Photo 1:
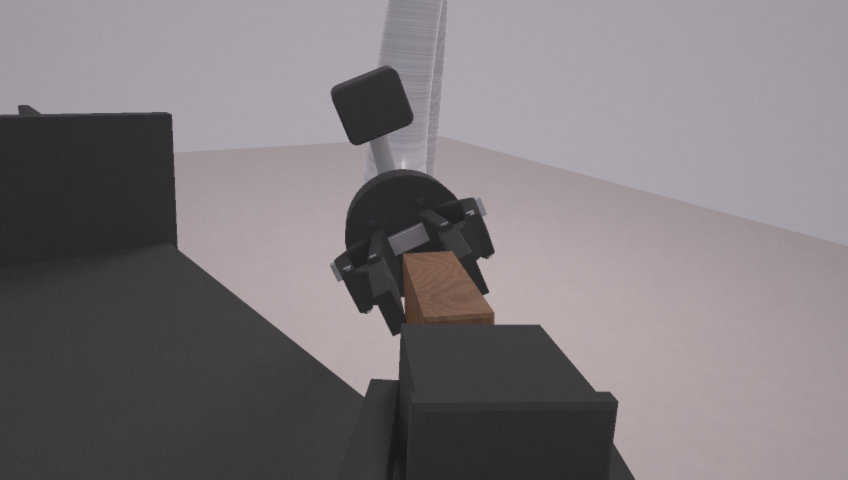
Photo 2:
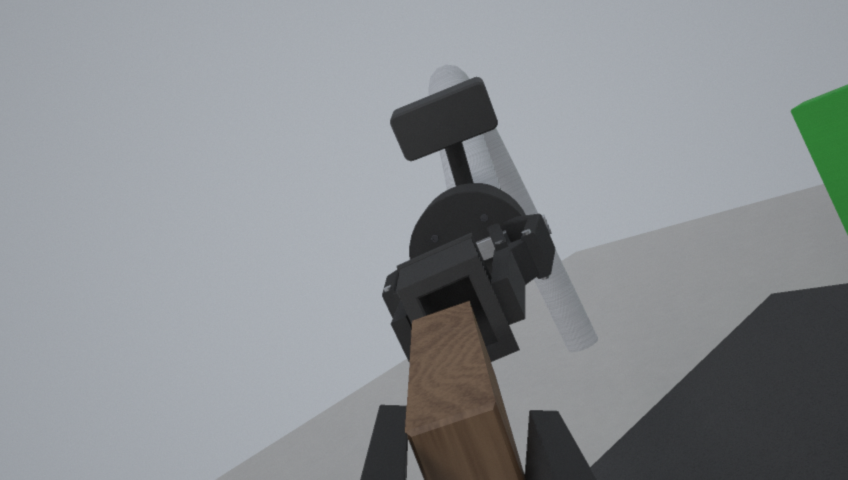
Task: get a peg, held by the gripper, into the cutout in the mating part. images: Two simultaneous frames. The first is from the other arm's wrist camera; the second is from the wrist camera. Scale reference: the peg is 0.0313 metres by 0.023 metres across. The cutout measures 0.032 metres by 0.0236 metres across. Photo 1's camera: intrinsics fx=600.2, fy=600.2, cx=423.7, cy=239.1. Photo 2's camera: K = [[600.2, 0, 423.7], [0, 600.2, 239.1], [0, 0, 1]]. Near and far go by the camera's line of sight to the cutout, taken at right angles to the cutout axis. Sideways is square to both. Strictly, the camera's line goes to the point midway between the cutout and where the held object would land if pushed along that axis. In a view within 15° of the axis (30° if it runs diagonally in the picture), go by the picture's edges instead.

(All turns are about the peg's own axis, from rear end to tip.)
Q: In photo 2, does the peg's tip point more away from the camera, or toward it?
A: away
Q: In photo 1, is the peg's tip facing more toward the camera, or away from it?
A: toward
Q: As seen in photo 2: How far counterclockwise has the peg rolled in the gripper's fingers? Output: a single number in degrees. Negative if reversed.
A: 22
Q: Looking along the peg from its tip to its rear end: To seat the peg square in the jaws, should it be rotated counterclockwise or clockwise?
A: counterclockwise
